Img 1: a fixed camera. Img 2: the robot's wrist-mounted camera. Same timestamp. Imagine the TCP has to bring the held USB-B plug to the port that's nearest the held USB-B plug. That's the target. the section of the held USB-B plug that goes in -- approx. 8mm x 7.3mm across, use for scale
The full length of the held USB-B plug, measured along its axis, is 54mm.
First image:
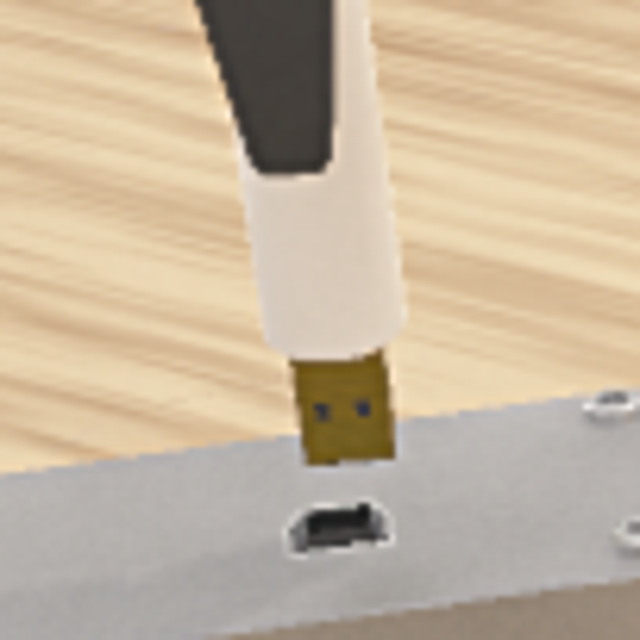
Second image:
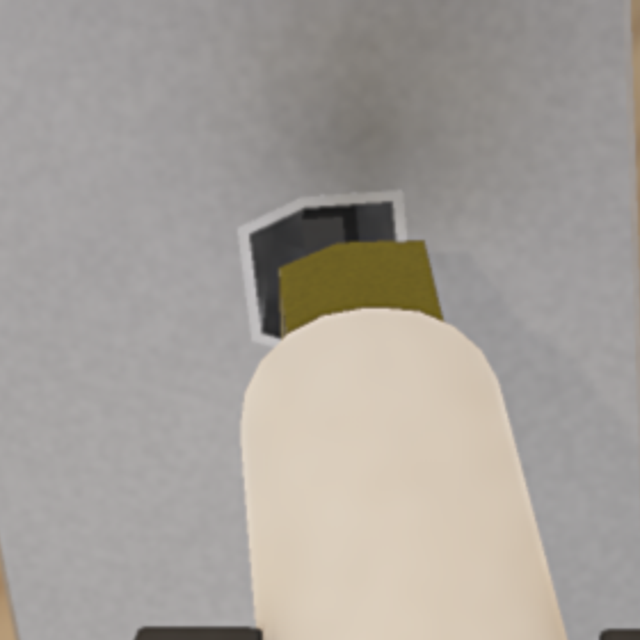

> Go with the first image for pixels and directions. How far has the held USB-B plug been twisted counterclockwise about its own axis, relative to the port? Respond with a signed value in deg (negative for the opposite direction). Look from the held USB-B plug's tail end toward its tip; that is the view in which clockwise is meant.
-5
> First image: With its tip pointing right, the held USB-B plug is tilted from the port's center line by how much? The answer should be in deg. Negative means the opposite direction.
0
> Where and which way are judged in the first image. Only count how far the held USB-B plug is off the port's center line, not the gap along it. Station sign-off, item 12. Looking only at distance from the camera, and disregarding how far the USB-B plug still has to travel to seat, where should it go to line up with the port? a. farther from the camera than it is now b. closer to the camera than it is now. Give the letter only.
a
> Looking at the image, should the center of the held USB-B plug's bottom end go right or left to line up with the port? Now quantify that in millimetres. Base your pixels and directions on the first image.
Left, 2 mm
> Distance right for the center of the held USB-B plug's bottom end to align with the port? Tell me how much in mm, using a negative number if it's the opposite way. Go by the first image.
-2
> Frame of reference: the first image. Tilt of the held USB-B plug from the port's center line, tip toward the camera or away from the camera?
Away
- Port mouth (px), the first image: [338, 527]
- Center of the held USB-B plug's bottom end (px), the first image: [351, 442]
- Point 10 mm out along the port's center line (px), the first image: [323, 428]
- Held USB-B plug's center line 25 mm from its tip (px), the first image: [317, 198]
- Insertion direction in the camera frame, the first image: [0.09, 0.90, 0.43]
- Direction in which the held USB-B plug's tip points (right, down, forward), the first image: [0.07, 0.85, 0.52]
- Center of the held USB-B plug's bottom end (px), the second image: [352, 313]
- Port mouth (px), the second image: [327, 279]
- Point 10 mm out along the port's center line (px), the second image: [320, 365]
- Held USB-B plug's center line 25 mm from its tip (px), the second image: [396, 569]
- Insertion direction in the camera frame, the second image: [0.02, -0.56, 0.83]
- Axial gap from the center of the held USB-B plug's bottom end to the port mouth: 9 mm
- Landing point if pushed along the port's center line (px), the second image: [357, 236]
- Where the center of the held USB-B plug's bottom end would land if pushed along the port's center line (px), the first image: [365, 533]
